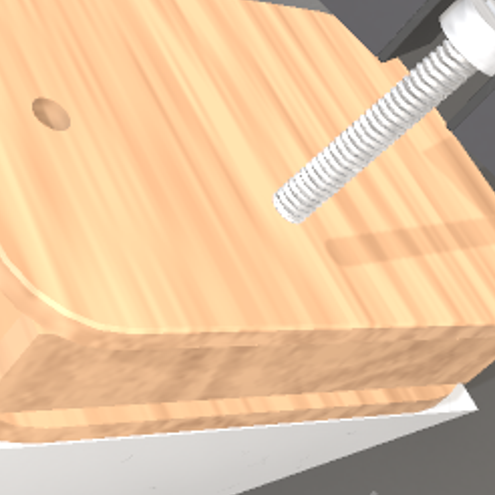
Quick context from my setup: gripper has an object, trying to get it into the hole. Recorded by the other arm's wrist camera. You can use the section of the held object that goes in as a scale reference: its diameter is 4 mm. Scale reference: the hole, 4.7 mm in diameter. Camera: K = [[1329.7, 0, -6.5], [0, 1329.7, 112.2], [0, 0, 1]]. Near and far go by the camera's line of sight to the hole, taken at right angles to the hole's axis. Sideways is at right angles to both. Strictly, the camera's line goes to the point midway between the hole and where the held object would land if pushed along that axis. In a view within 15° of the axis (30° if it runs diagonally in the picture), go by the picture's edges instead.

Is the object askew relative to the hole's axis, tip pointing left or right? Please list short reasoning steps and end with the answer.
Tip at (286, 208)
20 mm back along its center line: (436, 77)
If it were straight, that would be at (418, 68)
The difference has a component of 20.3 px right
At about 11.49 px/mm, that's 20.3 / 11.49 = 1.8 mm
Its back end leans asin(1.8 / 20) = 5° that way, so its tip points left
So: left
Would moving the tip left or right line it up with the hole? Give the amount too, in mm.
24.4 mm left
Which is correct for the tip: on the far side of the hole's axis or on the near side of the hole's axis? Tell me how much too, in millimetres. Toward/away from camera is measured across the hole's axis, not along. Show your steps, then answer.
Tip at (286, 208), hole at (51, 114)
Gap along the axis ≈ 10.7 mm
Pushed straight in, it lands at (225, 273)
Its miss has a component of 12.7 px to the near side
Scale that way ≈ 5.58 px/mm
Offset = 12.7 / 5.58 = 2.3 mm
So: 2.3 mm to the near side
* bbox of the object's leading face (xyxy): [271, 192, 302, 224]
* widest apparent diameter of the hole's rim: 44 px
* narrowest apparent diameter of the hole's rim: 25 px
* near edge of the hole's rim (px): (41, 123)
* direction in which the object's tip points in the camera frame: [-0.54, 0.62, 0.56]
